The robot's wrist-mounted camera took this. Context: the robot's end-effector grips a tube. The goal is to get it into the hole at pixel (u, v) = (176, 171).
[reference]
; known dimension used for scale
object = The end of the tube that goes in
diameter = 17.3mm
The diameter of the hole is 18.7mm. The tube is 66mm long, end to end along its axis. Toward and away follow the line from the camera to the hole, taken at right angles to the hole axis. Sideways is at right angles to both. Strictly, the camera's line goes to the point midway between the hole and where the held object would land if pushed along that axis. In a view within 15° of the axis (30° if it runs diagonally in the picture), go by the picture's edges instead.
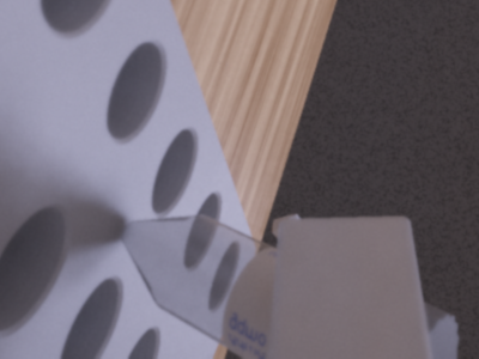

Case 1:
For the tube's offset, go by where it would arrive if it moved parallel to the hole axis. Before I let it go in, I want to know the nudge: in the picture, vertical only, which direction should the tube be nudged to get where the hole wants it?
Up

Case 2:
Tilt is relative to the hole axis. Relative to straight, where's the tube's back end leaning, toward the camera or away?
It's leaning toward the camera.

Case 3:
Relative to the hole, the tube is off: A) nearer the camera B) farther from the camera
A

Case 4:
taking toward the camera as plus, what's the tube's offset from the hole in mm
+13.2 mm

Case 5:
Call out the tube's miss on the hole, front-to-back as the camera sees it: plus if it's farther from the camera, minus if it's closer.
-13.2 mm

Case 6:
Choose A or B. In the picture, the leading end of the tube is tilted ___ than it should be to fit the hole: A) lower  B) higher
B
